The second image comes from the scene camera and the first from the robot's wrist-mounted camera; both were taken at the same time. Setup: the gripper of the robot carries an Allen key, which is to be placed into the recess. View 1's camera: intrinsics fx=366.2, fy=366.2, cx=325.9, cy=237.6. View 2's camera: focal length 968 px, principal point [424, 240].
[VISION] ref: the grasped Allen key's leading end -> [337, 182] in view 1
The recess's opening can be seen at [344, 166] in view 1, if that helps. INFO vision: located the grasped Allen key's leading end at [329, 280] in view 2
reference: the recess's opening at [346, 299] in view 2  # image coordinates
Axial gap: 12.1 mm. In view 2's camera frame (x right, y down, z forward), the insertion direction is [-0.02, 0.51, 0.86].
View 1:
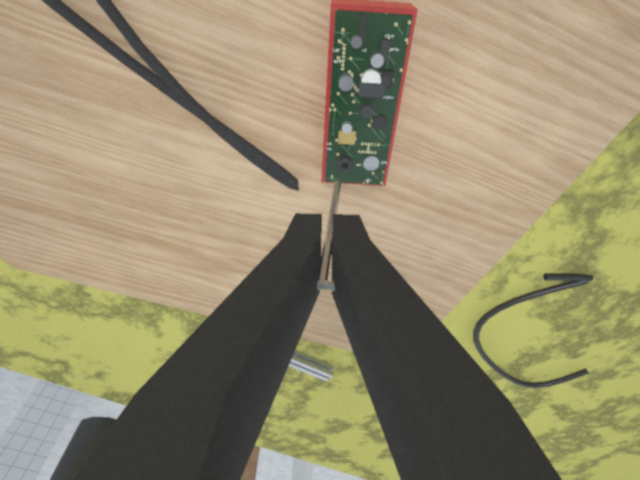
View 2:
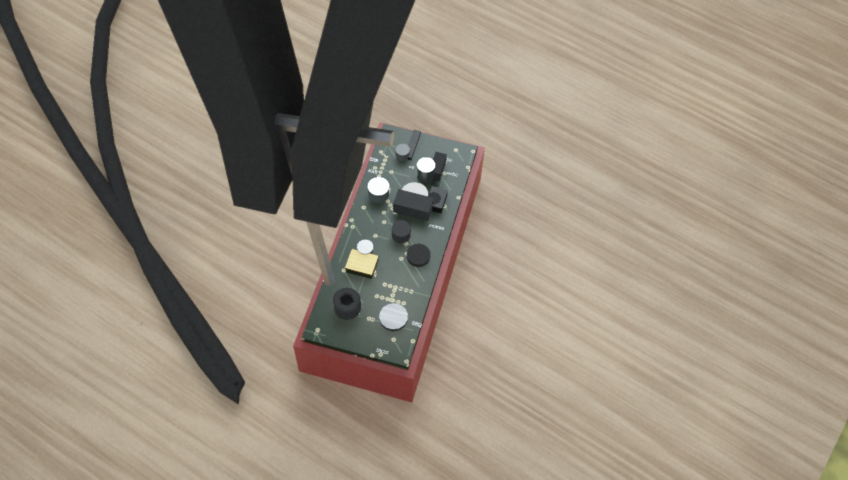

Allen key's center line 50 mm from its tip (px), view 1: [326, 257]
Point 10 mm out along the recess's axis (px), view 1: [345, 176]
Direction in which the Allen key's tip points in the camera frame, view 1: [0.10, -0.62, 0.77]
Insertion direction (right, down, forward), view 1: [0.02, -0.63, 0.78]
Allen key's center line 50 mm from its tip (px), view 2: [294, 161]
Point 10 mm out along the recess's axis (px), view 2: [344, 281]
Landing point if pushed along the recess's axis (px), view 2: [332, 302]
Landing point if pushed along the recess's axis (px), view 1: [337, 169]
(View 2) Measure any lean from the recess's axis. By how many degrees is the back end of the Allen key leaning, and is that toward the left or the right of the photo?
4.6°, toward the left.
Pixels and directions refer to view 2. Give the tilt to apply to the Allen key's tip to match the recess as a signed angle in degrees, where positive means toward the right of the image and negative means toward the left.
-4.6°
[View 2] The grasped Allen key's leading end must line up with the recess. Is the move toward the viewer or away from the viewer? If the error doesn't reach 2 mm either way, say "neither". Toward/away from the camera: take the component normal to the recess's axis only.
neither
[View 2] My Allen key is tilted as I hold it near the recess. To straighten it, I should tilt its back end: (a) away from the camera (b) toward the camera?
b
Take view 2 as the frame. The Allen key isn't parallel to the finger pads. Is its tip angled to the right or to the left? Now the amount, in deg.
Right, 5.0 deg
